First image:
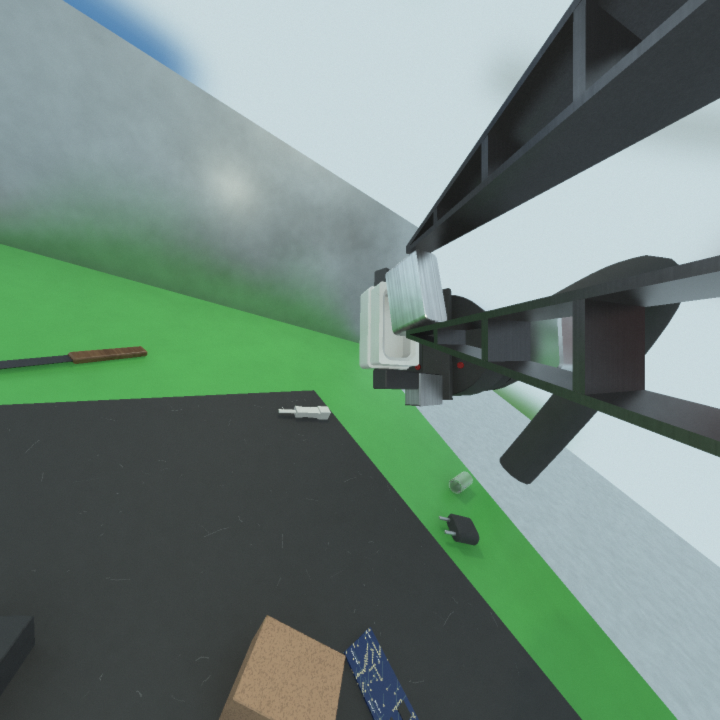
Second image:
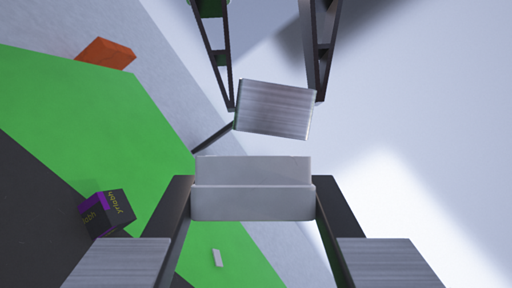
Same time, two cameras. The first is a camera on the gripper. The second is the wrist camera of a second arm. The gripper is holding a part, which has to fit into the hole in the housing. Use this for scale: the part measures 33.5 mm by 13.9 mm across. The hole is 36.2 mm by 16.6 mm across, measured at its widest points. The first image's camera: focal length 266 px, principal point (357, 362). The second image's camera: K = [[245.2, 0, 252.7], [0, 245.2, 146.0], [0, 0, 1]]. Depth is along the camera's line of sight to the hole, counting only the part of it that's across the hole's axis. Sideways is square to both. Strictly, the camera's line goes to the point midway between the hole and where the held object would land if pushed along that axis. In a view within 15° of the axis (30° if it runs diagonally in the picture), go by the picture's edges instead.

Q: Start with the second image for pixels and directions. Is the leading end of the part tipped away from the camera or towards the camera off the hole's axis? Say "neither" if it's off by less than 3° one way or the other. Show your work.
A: If it were straight, the part would be seen about 95° from end-on
It's seen about 85° from end-on
Its back end leans 95 - 85 = 10° towards the camera, so its leading end points away from the camera
Answer: away
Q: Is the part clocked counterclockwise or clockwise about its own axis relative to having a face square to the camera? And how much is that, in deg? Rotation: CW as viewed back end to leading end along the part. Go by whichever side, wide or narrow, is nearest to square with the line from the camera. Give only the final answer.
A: counterclockwise, 7°
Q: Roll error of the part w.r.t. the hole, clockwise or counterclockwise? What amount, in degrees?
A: counterclockwise, 3°
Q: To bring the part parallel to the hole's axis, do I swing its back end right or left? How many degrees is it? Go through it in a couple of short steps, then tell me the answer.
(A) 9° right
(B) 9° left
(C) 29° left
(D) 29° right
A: Leading end at (269, 134)
20 mm back along its center line: (276, 89)
If it were straight, that would be at (269, 90)
The difference has a component of 6.8 px right
At about 2.23 px/mm, that's 6.8 / 2.23 = 3.0 mm
Its back end leans asin(3.0 / 20) = 9° that way, so its leading end points left
Answer: B
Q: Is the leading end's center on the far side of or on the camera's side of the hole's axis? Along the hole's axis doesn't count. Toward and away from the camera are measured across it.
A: far side
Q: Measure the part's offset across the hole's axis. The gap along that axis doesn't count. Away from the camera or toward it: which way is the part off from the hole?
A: away
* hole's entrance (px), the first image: (399, 324)
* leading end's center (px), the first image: (399, 304)
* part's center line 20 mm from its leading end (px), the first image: (428, 286)
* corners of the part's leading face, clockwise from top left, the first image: (384, 271), (405, 276), (413, 337), (392, 335)
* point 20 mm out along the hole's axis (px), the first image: (421, 315)
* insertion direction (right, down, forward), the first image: [-0.37, 0.08, 0.93]
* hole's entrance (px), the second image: (253, 156)
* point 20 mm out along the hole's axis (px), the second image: (253, 109)
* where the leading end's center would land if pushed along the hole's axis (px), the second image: (269, 155)
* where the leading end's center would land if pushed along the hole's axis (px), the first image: (389, 309)
